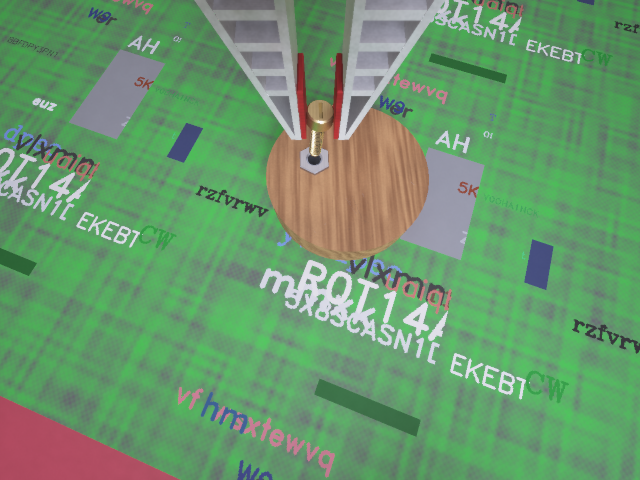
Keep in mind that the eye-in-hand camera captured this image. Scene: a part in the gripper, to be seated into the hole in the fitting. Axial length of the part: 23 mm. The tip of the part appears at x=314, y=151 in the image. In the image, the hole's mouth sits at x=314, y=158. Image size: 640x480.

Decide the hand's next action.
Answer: Tilt the part's upper end 6° to the left, pivoting on its bottom. Shift the part 3.4 mm away from the viewer. Then push it straight in.
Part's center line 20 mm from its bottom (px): x=319, y=116
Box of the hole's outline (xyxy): [307, 152, 320, 164]
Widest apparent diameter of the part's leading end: 12 px
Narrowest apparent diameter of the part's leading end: 10 px
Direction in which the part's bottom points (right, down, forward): [-0.10, 0.30, 0.95]
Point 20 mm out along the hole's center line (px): x=313, y=129
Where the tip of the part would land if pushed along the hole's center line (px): x=315, y=165
